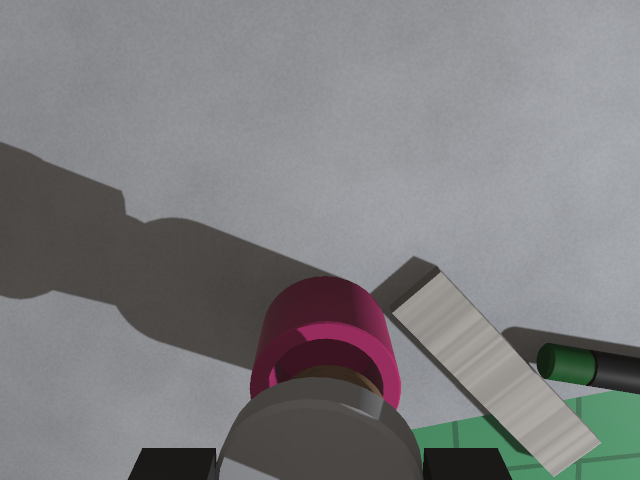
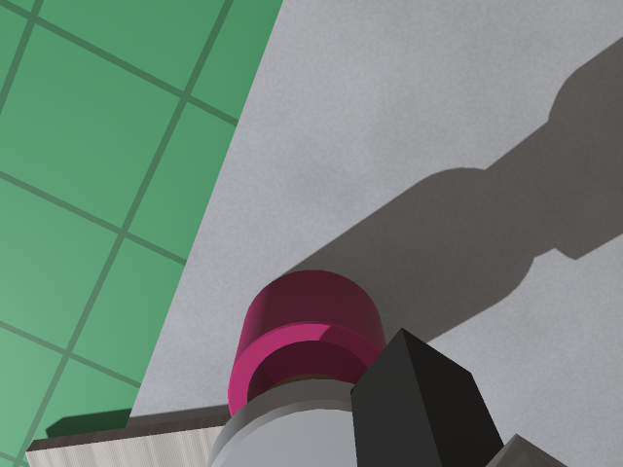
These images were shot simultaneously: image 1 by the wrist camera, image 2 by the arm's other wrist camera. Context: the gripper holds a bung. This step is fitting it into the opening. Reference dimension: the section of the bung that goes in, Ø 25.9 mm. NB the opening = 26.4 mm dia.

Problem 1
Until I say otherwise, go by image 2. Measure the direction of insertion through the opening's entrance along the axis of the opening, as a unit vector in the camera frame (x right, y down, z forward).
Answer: [0.00, -0.29, 0.96]
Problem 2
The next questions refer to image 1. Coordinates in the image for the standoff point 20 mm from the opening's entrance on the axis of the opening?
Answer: x=326, y=447
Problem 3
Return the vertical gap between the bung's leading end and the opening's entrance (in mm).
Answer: 9.6 mm
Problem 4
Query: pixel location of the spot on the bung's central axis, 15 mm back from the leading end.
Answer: x=323, y=461
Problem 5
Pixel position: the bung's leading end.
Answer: x=331, y=415
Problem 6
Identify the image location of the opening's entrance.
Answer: x=325, y=391
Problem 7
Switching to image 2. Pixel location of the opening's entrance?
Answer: x=312, y=399
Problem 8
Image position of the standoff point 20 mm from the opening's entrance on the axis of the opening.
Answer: x=311, y=462
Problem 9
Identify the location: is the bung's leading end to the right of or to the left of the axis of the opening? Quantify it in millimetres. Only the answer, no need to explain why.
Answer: Left, 0.5 mm
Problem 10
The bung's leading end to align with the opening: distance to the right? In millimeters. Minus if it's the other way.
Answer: 0.5
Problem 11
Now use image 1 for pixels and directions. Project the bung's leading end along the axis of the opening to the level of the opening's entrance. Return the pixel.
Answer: x=330, y=390
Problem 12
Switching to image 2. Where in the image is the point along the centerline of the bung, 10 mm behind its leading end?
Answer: x=313, y=461
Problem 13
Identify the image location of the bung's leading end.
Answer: x=309, y=431
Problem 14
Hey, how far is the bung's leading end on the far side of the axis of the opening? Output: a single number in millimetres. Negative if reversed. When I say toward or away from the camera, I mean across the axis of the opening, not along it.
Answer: 1.1
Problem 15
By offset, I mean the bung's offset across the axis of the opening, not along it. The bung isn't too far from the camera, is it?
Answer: Yes, it is.
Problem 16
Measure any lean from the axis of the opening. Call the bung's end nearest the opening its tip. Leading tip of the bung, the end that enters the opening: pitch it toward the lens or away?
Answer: Toward the lens
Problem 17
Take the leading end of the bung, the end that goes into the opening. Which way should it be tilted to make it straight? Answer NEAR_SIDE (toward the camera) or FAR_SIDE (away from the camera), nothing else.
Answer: NEAR_SIDE
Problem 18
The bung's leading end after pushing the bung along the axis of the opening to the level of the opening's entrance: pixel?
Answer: x=309, y=403
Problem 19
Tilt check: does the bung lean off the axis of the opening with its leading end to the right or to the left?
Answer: Left
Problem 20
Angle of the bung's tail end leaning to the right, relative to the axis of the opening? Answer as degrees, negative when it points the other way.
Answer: 4.3
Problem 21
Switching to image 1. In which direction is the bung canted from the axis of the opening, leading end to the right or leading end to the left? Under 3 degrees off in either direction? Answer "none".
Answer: Right
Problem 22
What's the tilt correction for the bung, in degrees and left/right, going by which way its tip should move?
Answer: 7.1° left
